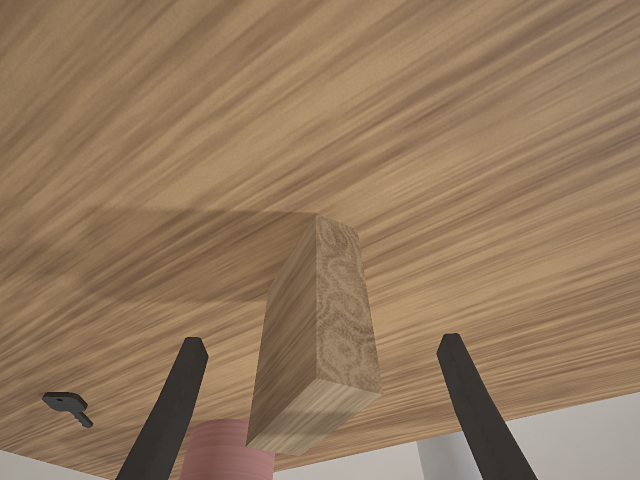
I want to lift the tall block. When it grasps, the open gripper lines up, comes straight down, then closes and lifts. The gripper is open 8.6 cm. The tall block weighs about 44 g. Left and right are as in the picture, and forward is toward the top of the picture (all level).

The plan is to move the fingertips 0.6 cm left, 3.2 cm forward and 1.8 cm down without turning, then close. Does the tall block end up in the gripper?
No.

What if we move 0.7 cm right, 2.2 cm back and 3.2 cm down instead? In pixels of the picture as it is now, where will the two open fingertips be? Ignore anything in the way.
(247, 313) and (423, 310)

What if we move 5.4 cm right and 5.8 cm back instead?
(343, 413) and (521, 411)

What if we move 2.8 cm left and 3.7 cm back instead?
(159, 395) and (355, 392)
